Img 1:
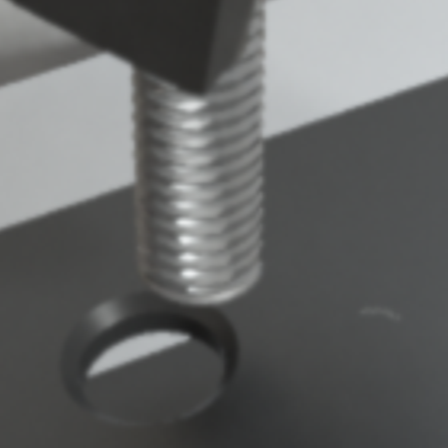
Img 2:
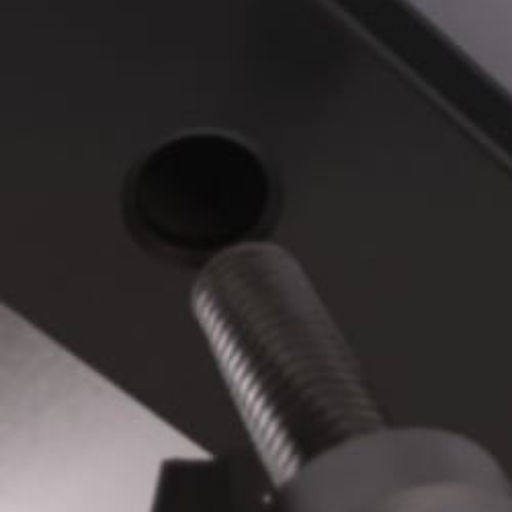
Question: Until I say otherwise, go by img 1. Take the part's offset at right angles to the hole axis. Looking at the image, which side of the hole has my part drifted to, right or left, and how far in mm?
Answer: Right, 4.1 mm
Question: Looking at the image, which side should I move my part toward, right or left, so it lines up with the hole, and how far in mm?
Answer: Left, 4.1 mm
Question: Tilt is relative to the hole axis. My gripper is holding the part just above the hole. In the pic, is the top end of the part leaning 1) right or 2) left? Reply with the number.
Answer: 1
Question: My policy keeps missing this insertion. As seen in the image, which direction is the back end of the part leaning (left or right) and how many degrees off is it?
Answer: Right, 7.3 degrees
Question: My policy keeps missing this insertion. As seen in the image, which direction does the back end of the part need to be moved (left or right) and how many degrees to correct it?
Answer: Left, 7.3 degrees
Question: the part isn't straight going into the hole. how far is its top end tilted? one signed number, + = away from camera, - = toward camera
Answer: +10.0°
